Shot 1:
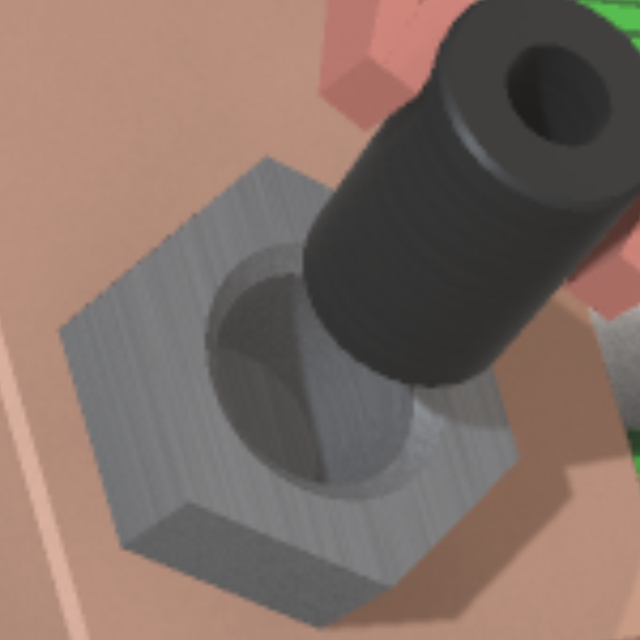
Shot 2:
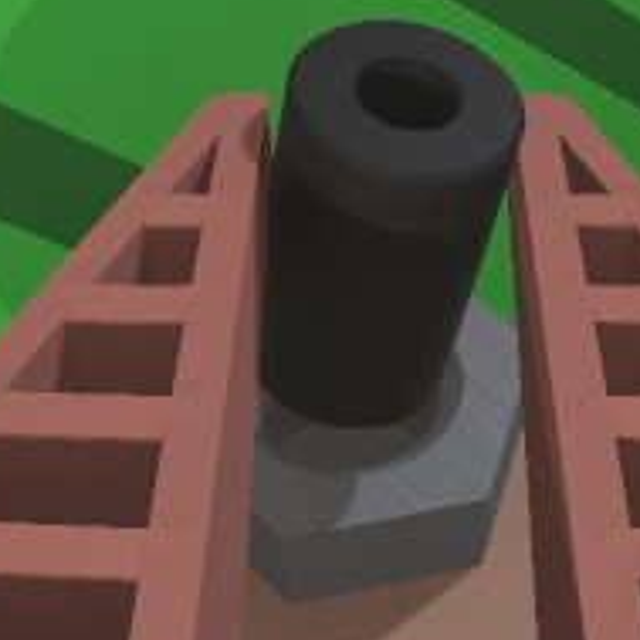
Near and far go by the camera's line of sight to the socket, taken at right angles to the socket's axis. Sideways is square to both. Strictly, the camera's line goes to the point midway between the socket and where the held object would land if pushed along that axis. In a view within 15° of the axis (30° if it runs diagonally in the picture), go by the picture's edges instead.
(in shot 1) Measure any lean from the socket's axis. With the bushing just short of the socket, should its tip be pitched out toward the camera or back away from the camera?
Out toward the camera
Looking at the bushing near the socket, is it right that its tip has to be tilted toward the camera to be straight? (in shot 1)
Yes
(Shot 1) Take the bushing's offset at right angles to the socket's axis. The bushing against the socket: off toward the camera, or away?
away
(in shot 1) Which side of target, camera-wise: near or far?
Far.
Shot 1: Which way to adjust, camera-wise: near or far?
Near.
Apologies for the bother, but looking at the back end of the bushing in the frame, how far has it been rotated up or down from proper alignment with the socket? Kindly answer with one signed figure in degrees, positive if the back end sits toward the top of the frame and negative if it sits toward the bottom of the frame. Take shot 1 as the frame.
+9°
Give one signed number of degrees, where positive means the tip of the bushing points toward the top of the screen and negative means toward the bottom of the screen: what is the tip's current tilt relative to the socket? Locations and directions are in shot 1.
-9
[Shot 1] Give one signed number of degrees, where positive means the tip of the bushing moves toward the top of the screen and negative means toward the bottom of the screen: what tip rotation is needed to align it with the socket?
9
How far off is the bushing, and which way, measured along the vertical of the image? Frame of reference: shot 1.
1.8 mm toward the top
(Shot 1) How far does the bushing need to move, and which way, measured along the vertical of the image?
1.8 mm toward the bottom
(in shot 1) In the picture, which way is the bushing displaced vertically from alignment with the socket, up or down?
Up
